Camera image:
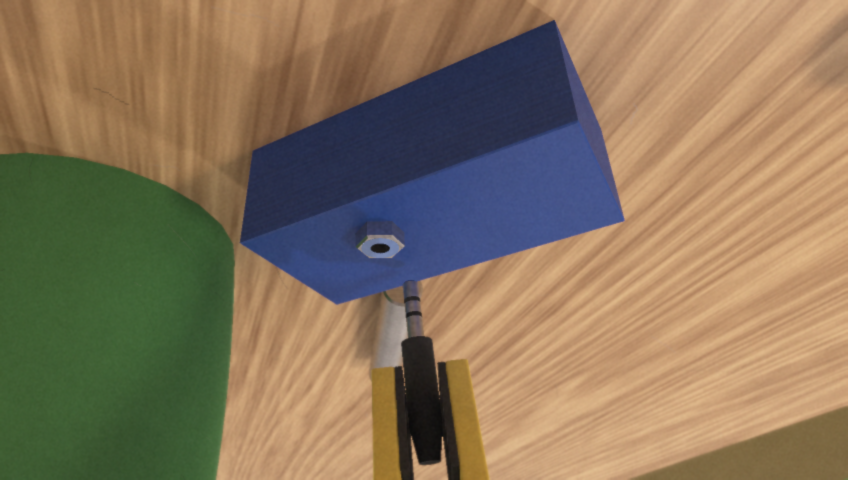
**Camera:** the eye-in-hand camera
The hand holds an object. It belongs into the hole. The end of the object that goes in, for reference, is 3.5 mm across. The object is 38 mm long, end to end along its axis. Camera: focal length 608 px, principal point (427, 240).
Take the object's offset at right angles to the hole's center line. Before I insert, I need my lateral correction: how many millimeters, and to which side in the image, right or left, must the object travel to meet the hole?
6 mm, left
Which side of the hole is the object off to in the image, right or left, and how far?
Right, 6 mm
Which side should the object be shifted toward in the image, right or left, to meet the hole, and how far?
Left, 6 mm
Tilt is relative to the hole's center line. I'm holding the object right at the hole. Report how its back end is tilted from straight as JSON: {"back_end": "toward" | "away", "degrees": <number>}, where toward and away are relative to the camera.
{"back_end": "away", "degrees": 2}
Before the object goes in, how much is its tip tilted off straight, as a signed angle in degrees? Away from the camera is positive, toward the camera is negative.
-2°
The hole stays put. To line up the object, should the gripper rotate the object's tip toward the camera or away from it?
Rotate the tip 2° away from the camera.
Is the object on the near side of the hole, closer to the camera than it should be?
No
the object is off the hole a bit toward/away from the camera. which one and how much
away, 14 mm
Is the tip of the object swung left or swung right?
It's swung left.
